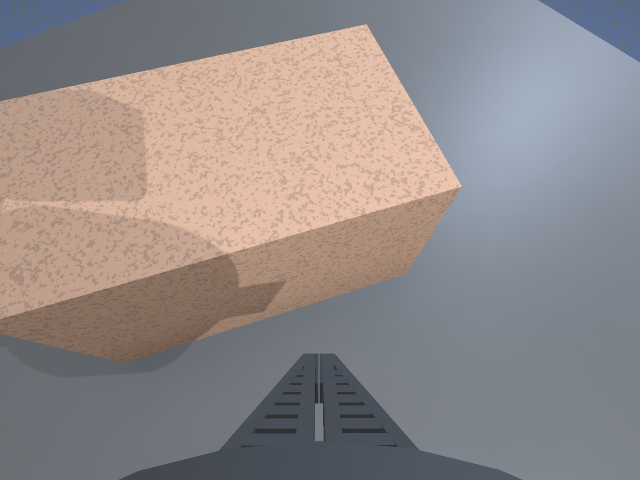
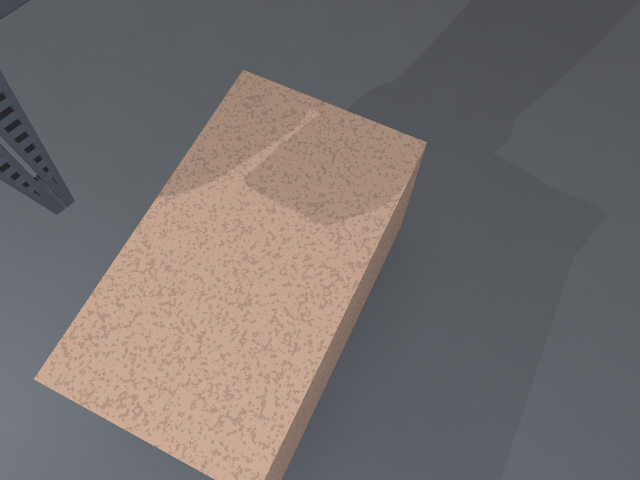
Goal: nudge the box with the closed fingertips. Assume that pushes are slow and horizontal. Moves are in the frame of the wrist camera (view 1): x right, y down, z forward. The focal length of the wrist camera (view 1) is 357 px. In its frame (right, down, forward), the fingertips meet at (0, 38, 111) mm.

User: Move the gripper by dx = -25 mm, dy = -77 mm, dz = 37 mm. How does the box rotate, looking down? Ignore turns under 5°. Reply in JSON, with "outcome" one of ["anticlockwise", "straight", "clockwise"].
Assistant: {"outcome": "anticlockwise"}

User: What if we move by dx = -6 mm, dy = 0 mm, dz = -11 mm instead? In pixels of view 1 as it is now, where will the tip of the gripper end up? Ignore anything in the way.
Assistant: (298, 376)

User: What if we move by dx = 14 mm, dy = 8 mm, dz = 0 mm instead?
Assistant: (363, 390)

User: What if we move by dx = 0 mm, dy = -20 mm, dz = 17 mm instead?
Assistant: (319, 289)

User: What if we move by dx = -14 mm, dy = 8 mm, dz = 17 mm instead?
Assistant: (279, 367)
